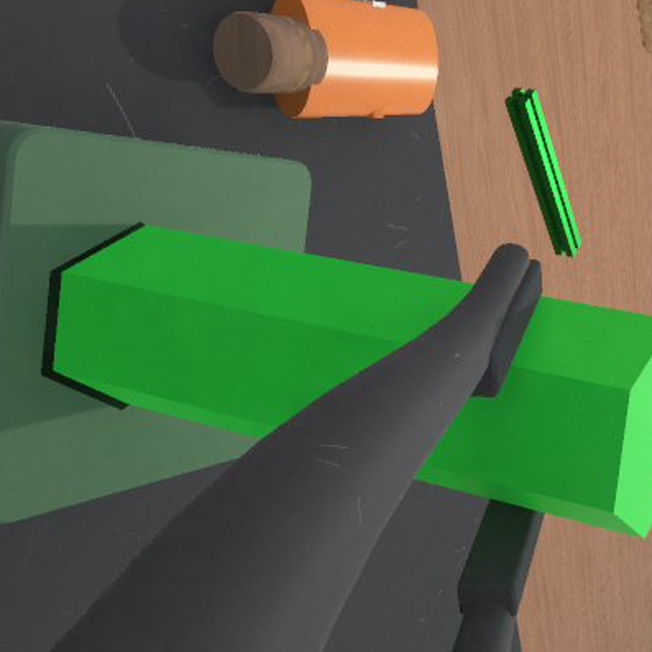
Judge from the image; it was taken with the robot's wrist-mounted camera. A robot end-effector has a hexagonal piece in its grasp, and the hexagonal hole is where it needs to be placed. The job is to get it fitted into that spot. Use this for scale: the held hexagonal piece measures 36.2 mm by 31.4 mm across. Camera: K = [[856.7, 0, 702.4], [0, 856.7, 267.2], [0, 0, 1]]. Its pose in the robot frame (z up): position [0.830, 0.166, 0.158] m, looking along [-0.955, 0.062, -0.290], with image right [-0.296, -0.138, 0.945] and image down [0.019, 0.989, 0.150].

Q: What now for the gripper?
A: It's lined up and straight, so slide it straight in.
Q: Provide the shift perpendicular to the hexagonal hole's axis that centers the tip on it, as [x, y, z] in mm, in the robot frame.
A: [0.2, 0.5, 0.0]
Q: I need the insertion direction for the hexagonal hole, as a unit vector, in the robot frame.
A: [0.00, 0.00, -1.00]
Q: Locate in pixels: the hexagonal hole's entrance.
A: (131, 316)
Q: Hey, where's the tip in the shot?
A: (137, 315)
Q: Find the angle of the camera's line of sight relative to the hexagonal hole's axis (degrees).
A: 41°
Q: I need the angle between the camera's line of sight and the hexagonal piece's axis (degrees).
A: 41°
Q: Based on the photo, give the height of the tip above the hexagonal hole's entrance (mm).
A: 1.4 mm
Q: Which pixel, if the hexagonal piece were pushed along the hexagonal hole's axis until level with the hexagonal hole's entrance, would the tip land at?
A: (132, 314)
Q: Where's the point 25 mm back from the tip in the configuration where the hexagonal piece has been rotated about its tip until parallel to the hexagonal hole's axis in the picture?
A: (236, 336)
